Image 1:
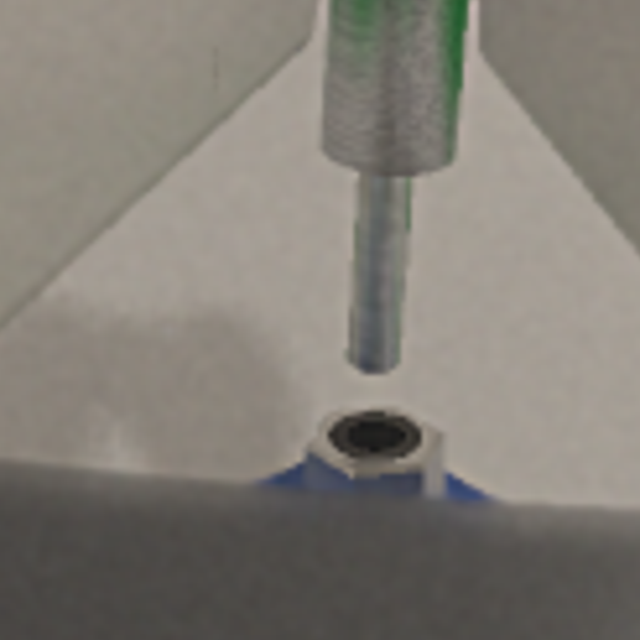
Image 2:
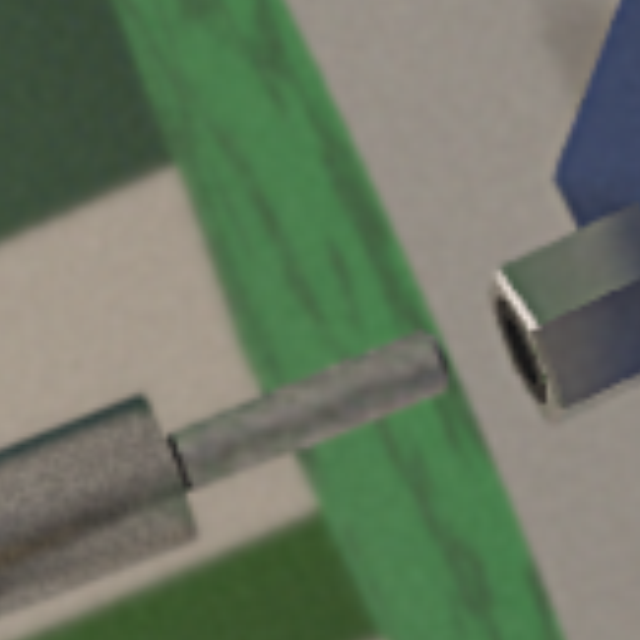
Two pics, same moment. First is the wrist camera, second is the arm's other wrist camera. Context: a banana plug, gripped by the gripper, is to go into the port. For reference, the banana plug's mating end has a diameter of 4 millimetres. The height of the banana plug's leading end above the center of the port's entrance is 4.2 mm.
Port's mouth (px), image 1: (375, 436)
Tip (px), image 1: (373, 365)
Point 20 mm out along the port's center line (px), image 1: (378, 194)
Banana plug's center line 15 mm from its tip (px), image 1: (385, 185)
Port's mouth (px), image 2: (520, 350)
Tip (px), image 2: (441, 357)
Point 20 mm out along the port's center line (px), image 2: (221, 486)
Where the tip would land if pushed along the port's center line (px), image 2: (501, 329)
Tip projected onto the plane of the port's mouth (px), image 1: (372, 413)

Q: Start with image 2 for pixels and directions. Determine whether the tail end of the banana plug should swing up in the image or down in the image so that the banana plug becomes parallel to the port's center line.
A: Down

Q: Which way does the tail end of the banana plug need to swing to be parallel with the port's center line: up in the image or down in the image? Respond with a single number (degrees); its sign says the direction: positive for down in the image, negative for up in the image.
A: 2

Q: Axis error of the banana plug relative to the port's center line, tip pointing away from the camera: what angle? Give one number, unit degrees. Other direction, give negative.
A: 2

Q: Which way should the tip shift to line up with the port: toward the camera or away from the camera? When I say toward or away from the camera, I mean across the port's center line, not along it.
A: Toward

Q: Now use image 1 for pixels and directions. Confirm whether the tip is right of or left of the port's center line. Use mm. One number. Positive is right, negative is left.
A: -0.2

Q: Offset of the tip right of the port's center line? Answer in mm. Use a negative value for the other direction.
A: -0.2
